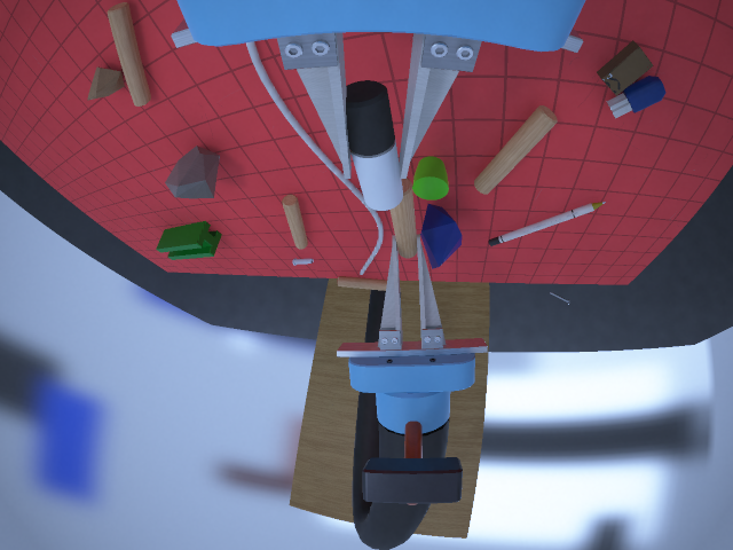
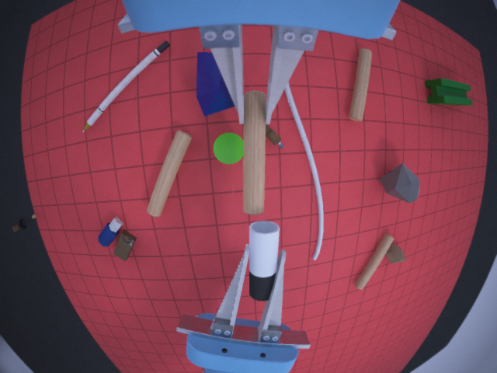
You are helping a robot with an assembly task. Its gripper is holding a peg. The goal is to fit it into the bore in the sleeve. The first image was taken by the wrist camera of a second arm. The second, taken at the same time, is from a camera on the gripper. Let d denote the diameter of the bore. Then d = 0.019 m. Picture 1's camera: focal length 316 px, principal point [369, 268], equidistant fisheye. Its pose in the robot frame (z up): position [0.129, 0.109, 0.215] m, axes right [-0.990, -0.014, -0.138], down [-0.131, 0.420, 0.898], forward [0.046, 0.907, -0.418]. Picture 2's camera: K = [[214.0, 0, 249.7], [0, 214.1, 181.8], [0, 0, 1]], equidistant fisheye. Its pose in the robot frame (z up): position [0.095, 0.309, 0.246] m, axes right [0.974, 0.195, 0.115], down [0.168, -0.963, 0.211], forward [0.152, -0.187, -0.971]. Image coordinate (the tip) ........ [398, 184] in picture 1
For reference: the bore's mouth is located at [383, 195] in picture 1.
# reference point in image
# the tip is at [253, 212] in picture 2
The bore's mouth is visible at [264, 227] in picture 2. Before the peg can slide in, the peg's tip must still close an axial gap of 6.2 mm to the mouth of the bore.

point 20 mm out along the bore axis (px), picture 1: [388, 216]
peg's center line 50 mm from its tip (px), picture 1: [404, 225]
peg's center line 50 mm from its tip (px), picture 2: [254, 147]
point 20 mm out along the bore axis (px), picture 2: [265, 201]
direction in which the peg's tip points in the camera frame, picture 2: [-0.01, 0.99, 0.15]
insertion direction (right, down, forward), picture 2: [0.00, 0.97, 0.25]
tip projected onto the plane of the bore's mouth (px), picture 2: [253, 219]
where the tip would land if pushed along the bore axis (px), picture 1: [397, 177]
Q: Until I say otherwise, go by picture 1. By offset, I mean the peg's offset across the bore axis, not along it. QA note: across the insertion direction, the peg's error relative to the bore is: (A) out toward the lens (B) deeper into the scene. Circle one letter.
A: B
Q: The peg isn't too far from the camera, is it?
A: Yes, it is.
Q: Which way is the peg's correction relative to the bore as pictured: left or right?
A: Left
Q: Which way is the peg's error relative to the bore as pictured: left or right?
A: Right
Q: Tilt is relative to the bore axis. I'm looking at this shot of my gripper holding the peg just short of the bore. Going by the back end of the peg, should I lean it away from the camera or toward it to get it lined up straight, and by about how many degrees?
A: Toward the camera, 6°
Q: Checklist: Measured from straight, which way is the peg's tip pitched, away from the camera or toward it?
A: The tip is pitched 6° toward the camera.
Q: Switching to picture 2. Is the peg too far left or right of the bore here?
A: left
